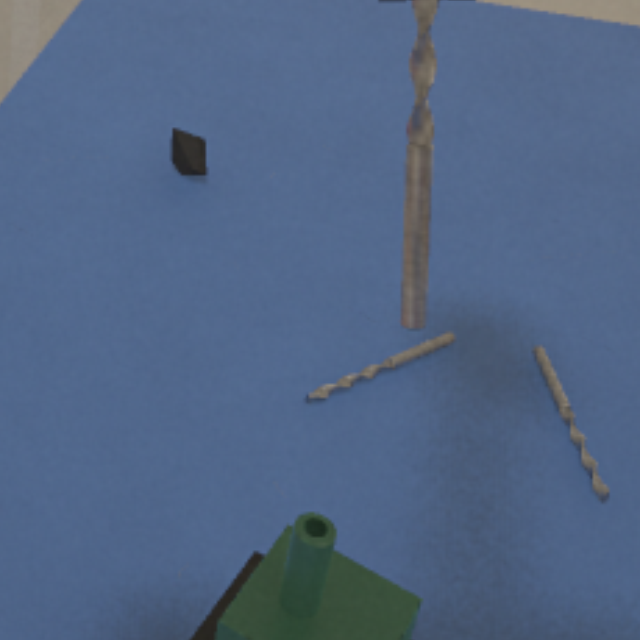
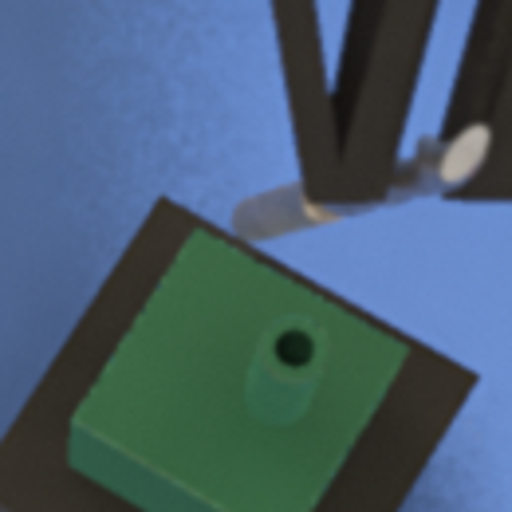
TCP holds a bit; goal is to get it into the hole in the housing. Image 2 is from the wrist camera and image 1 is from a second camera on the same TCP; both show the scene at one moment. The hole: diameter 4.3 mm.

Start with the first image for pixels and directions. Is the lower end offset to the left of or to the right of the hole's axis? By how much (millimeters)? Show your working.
Lower end at (413, 326), hole at (315, 527)
Gap along the axis ≈ 44.0 mm
Pushed straight in, it lands at (362, 527)
Its miss has a component of 45.4 px to the right
Scale that way ≈ 5.97 px/mm
Offset = 45.4 / 5.97 = 7.6 mm
So: 7.6 mm right

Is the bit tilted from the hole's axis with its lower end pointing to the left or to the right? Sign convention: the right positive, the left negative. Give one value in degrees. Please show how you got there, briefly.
Lower end at (413, 326)
30 mm back along its center line: (420, 138)
If it were straight, that would be at (455, 159)
The difference has a component of 38.6 px to the left
At about 7.05 px/mm, that's 38.6 / 7.05 = 5.5 mm
Its top leans asin(5.5 / 30) = 11° that way, so its lower end points to the right
So: +11

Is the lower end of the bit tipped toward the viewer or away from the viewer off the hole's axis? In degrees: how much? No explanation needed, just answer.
13 deg toward

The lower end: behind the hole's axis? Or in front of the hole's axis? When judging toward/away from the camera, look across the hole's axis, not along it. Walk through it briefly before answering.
The first image: lower end at (413, 326), hole at (315, 527)
The second image: lower end at (252, 220), hole at (294, 348)
Let g be the gap along the axis, d the offset away from the first image's camera, and s the offset to the right in the first image
s ≈ 7.6 mm
In the first image it looks 32.9 mm out along the axis: 0.69 g + 0.72 d - 0.02 s = 32.9
In the second image it looks 9.4 mm out along the axis: 0.3 g - 0.95 d - 0.06 s = 9.4
Solving: g = 44.2 mm, d = 3.6 mm
So: behind
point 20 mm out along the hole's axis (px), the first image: (335, 441)
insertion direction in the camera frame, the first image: [-0.09, 0.89, 0.45]
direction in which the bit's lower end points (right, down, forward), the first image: [0.01, 0.98, 0.19]
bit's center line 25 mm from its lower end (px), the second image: (316, 200)
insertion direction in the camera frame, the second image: [0.10, 0.24, 0.97]
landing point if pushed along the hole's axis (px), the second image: (215, 358)

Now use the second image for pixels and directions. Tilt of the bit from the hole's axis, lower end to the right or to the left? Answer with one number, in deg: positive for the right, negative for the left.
-11

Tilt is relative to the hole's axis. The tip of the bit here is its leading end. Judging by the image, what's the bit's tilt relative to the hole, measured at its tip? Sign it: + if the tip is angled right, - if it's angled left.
-11°
